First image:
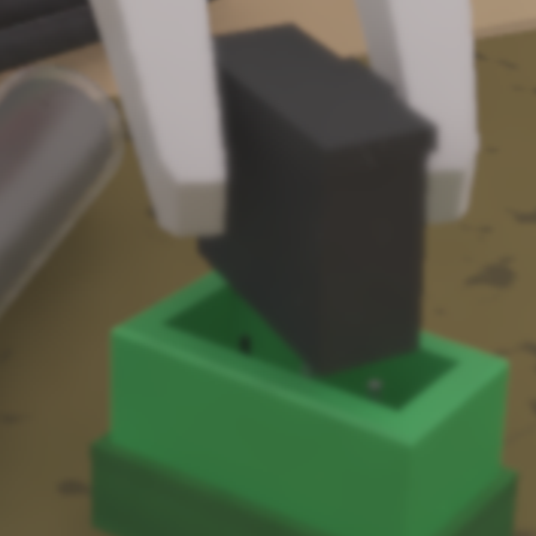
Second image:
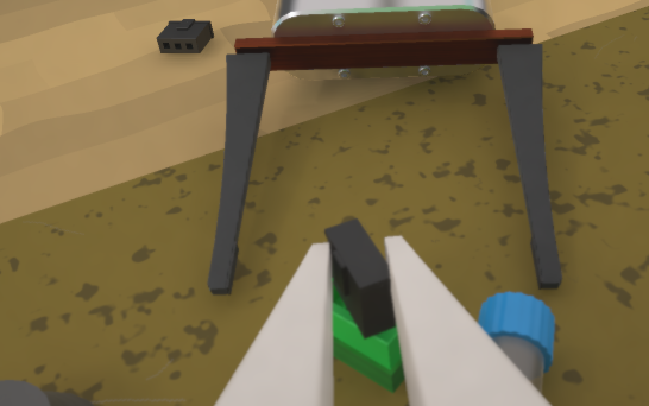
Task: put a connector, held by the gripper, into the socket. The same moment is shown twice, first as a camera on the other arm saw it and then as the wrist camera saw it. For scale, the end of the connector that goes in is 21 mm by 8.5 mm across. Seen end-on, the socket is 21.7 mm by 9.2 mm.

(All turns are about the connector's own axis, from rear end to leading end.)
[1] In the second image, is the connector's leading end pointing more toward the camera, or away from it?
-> away

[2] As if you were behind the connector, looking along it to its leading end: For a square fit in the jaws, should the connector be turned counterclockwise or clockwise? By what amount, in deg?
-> clockwise, 20 deg

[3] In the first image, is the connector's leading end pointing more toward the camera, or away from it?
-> away

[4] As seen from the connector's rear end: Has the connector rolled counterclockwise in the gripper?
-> yes

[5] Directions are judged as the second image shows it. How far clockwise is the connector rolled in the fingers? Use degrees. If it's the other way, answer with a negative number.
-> -20
